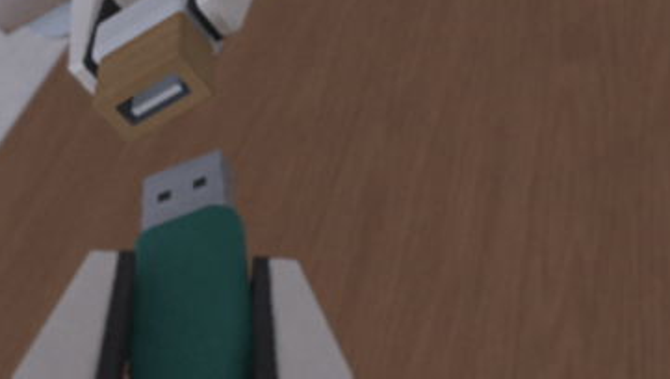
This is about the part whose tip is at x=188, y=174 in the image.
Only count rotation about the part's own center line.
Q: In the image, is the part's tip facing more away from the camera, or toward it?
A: away
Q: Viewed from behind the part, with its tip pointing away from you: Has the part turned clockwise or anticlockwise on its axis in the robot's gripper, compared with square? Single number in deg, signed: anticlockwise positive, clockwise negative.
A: 26
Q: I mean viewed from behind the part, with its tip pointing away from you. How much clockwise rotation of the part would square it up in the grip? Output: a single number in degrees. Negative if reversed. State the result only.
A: 26
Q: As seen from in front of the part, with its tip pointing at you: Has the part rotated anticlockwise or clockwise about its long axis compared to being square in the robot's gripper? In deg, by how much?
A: clockwise, 26°
